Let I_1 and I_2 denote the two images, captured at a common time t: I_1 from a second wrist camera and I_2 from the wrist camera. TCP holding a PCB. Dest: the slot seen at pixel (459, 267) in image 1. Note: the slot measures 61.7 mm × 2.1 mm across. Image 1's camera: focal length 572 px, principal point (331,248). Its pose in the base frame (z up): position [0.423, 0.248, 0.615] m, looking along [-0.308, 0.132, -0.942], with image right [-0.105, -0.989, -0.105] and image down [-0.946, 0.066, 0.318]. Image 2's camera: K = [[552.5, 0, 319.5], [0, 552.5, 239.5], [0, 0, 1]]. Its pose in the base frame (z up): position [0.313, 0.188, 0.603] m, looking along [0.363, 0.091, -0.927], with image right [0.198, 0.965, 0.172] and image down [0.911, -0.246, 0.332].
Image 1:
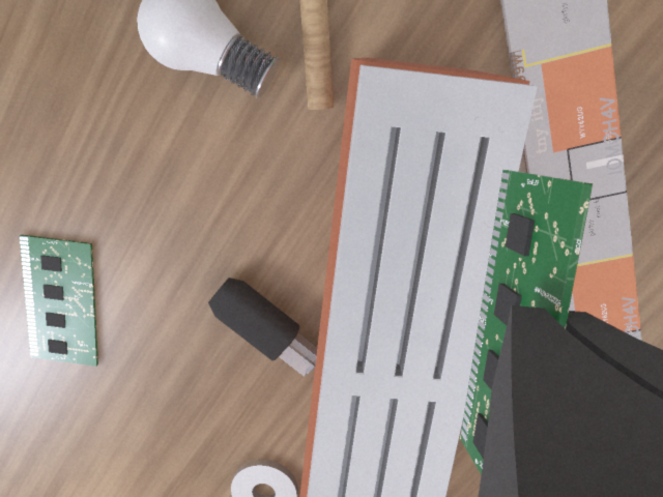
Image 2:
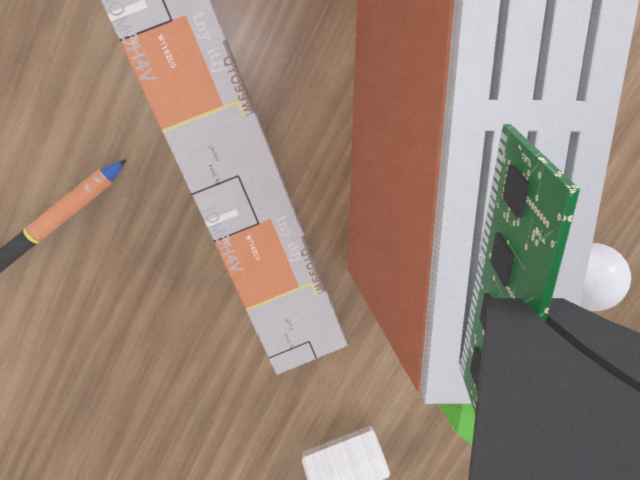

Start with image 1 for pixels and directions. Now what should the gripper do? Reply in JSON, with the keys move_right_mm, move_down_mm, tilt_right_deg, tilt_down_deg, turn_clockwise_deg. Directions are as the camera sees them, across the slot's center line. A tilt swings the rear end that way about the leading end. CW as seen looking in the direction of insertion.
{"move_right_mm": -2.4, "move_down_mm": -4.9, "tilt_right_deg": -3, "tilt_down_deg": 8, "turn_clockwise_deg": 0}
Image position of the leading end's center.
(483,310)
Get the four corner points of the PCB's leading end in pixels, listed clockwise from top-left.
(501,174), (509,175), (467,434), (460,434)
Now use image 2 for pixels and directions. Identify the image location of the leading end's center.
(482,260)
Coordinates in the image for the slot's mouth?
(475,257)
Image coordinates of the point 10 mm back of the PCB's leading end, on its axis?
(494,284)
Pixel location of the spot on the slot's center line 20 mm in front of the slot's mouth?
(503,291)
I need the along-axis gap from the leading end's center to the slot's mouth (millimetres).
13 mm
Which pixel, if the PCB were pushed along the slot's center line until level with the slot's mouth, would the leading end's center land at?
(465,239)
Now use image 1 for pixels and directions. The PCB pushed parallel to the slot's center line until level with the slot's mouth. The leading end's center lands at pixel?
(467,286)
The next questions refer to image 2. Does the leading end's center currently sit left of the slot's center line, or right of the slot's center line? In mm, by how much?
Left, 3 mm
